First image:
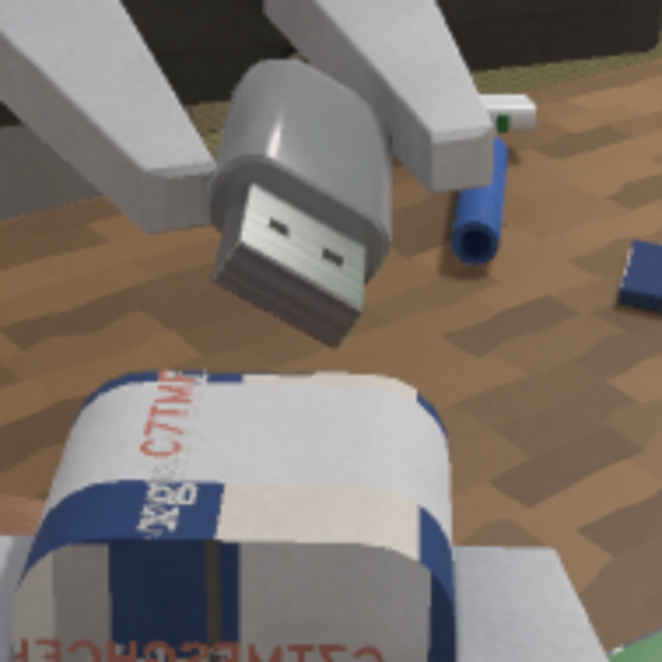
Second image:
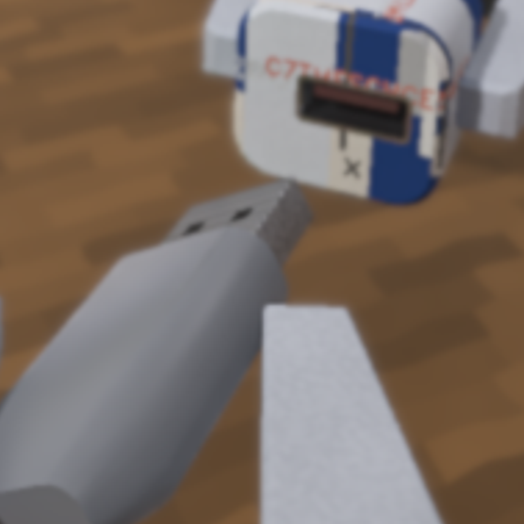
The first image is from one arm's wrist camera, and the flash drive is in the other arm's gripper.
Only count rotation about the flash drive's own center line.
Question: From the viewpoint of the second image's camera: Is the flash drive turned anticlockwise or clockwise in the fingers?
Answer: anticlockwise
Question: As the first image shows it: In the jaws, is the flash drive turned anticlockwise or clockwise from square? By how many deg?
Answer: 30 degrees clockwise
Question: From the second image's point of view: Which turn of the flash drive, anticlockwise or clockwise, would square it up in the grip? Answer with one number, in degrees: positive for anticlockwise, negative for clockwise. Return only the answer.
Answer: -30
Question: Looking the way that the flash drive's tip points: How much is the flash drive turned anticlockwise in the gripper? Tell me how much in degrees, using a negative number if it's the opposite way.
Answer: 30
